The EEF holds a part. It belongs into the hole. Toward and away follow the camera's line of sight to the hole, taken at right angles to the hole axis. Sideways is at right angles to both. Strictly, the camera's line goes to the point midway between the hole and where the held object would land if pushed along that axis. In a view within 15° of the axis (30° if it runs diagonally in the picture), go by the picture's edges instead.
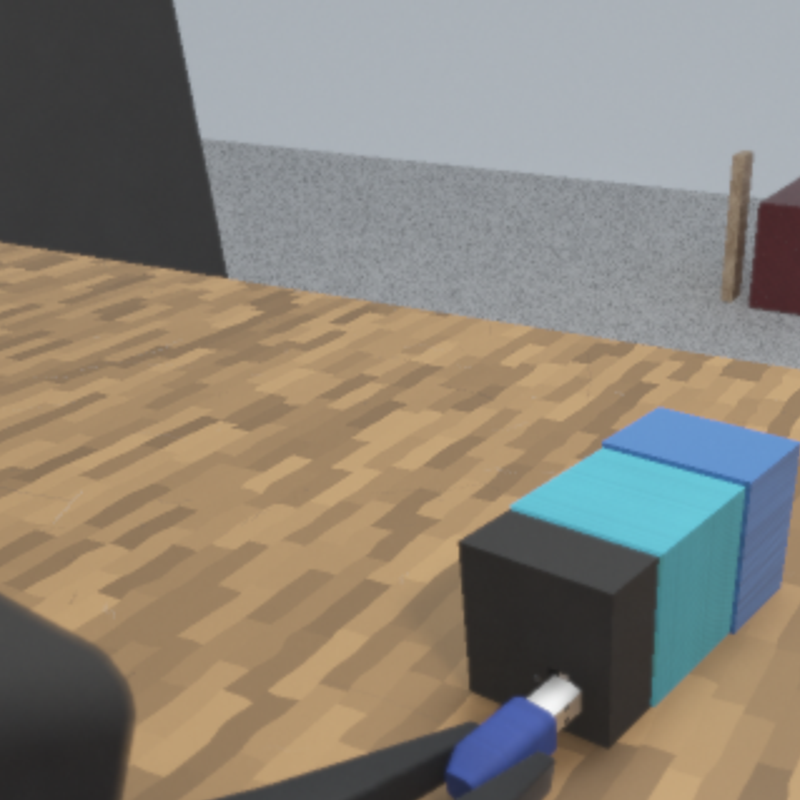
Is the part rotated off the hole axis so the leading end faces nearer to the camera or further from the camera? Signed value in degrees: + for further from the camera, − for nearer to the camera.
-3.7
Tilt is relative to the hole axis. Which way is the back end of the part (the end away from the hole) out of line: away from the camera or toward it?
Away from the camera
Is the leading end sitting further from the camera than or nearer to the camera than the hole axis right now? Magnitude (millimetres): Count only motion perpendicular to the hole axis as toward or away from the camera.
Nearer, 4.1 mm
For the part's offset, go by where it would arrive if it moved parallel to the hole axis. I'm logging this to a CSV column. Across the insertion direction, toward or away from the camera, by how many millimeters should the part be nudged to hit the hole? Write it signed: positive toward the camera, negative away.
-4.1
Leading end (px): (568, 694)
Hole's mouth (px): (561, 687)
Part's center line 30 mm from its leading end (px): (482, 770)
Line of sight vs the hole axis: 48.5°
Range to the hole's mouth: 23.3 cm
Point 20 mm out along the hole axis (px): (509, 732)
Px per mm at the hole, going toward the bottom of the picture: 4.3
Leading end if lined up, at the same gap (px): (553, 695)
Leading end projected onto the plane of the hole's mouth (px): (577, 687)
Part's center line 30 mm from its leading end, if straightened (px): (486, 767)
